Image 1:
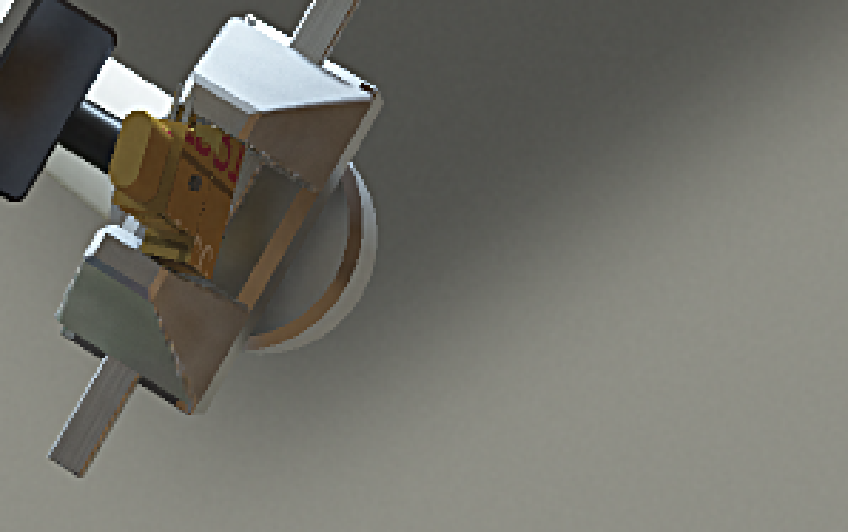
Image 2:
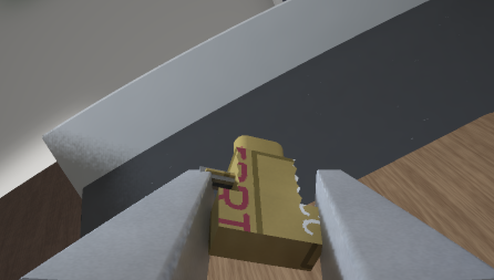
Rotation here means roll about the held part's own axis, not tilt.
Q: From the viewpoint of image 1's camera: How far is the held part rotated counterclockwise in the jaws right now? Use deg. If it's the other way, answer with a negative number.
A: 18
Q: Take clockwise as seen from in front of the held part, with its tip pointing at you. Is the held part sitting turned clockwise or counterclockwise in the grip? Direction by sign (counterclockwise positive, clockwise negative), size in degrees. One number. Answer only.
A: 18
